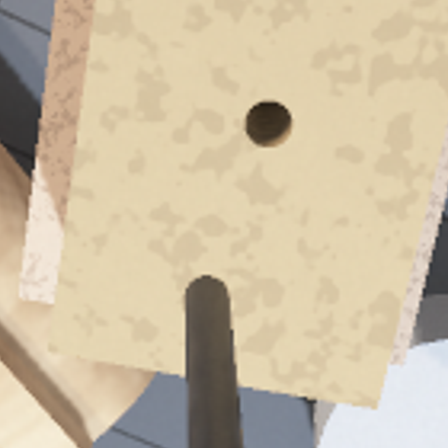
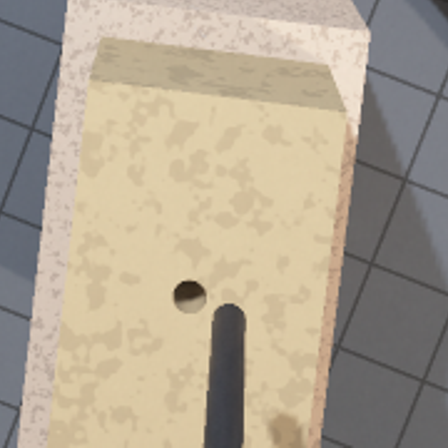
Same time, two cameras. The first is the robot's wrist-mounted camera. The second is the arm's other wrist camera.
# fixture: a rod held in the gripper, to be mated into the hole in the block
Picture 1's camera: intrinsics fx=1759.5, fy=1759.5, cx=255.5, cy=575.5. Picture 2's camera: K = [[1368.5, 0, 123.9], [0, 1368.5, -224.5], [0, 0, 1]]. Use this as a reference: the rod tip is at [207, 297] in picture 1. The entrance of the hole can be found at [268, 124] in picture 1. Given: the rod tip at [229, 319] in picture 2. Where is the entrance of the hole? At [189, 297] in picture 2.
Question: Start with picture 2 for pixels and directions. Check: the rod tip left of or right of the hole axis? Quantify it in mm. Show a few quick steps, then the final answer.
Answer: Tip at [229, 319], hole at [189, 297]
Gap along the axis ≈ 27.3 mm
Pushed straight in, it lands at [223, 238]
Its miss has a component of 36.0 px right
Scale that way ≈ 6.86 px/mm
Offset = 36.0 / 6.86 = 5.2 mm
Answer: right, 5.2 mm

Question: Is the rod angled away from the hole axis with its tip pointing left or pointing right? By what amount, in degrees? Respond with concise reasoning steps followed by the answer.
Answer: Tip at [229, 319]
20 mm back along its center line: [225, 408]
If it were straight, that would be at [234, 396]
The difference has a component of 9.5 px left
At about 9.01 px/mm, that's 9.5 / 9.01 = 1.1 mm
Its rear end leans asin(1.1 / 20) = 3° that way, so its tip points right
Answer: right, 3°

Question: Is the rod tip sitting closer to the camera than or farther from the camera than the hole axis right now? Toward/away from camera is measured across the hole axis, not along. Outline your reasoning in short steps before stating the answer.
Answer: Picture 2: tip at [229, 319], hole at [189, 297]
Picture 1: tip at [207, 297], hole at [268, 124]
Let g be the gap along the axis, d the offset away from picture 2's camera, and s the offset to the right in picture 2
s ≈ 5.2 mm
In picture 2 it looks 2.5 mm out along the axis: 0.39 g + 0.92 d - 0.03 s = 2.5
In picture 1 it looks 15.8 mm out along the axis: 0.28 g - 0.96 d - 0.02 s = 15.8
Solving: g = 27.2 mm, d = -8.6 mm
Answer: closer

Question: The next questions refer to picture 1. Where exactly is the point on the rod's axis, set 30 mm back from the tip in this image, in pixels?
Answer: [214, 418]

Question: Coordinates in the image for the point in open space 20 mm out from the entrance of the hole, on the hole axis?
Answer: [267, 185]

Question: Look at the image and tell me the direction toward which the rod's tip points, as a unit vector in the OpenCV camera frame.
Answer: [-0.04, -0.46, 0.89]

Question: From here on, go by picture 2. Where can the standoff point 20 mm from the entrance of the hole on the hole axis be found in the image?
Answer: [189, 360]

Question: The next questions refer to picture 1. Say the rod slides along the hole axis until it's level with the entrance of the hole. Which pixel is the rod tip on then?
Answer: [216, 201]

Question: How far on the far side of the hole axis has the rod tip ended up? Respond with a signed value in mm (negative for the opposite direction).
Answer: 8.7

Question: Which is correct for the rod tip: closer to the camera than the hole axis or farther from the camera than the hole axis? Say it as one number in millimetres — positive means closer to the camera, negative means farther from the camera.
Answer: -8.7

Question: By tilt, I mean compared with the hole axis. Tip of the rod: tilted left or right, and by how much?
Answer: Left by 3°
